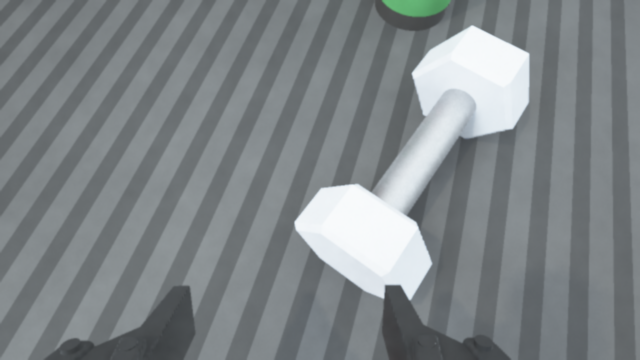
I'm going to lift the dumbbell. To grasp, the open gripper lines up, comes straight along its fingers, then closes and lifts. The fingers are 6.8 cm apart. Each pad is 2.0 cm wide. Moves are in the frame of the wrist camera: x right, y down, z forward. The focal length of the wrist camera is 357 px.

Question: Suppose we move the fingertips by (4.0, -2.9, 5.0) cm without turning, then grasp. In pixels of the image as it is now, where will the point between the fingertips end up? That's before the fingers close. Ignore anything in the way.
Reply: (376, 214)

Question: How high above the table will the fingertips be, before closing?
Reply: 5.8 cm

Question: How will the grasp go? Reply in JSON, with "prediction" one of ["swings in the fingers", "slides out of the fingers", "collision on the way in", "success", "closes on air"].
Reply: {"prediction": "slides out of the fingers"}

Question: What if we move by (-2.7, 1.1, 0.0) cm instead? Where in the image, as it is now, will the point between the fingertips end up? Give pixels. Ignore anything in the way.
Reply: (213, 339)

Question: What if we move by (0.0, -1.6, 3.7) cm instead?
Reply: (295, 247)
